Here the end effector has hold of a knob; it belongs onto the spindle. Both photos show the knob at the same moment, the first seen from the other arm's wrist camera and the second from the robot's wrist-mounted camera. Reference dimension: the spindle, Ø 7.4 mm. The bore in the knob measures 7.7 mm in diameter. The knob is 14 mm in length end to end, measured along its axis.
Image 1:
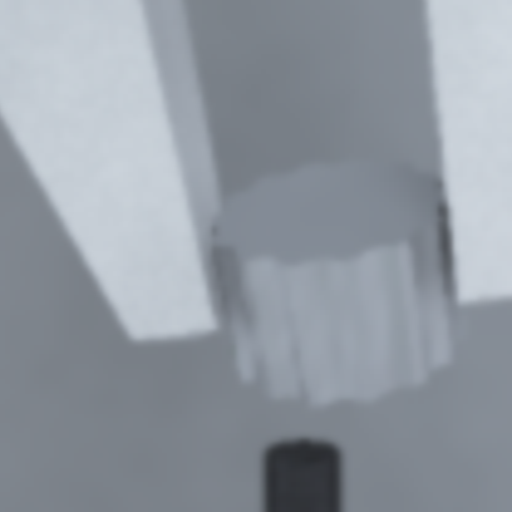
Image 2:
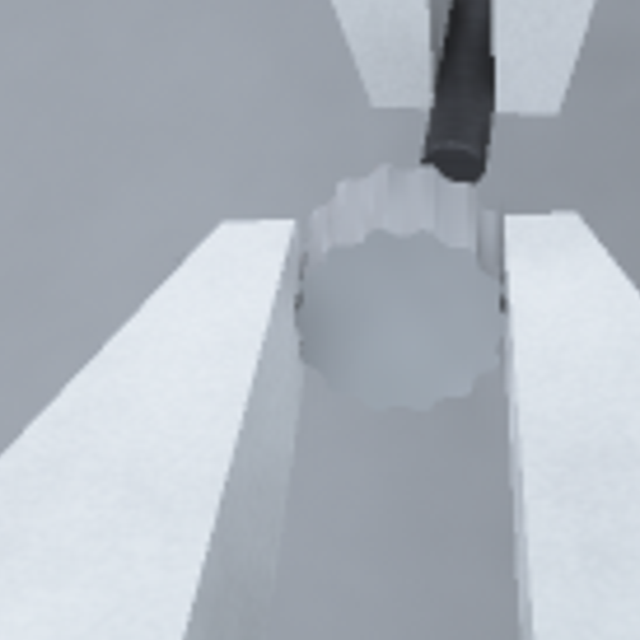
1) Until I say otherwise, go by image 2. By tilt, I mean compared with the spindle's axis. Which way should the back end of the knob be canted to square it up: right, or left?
It should be canted left.
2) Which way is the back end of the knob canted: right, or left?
It's canted right.
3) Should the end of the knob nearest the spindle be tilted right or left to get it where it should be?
right
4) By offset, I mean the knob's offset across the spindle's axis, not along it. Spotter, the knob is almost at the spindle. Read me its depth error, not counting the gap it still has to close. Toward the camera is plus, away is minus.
-5.2 mm
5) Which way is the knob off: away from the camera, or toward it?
away
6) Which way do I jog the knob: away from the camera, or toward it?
toward
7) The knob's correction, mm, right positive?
3.6 mm
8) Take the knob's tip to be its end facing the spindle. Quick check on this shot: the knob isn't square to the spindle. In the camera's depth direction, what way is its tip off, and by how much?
Away from the camera, 19°
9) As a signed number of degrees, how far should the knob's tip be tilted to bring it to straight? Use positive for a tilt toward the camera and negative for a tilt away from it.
+19°
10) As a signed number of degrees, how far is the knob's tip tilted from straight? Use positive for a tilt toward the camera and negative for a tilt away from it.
-19°
